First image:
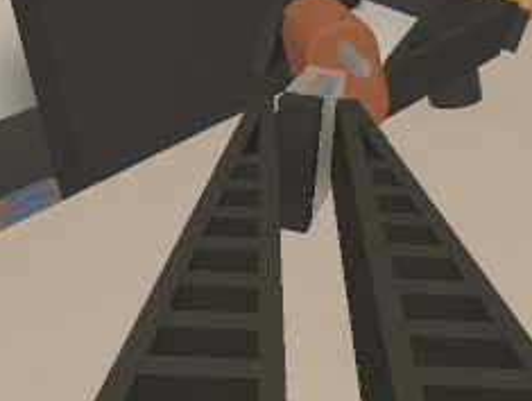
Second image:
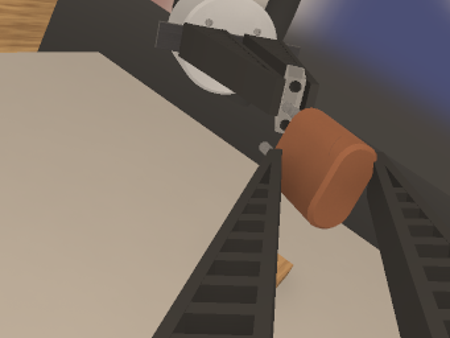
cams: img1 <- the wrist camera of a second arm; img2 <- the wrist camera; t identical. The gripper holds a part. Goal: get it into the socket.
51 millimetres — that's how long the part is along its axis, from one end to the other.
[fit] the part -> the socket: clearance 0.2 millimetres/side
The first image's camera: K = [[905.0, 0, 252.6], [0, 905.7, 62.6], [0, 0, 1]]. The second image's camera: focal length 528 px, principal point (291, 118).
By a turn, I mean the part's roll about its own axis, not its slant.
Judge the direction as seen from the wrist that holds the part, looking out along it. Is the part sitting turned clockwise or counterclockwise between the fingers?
clockwise
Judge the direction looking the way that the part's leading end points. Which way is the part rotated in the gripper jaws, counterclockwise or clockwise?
clockwise
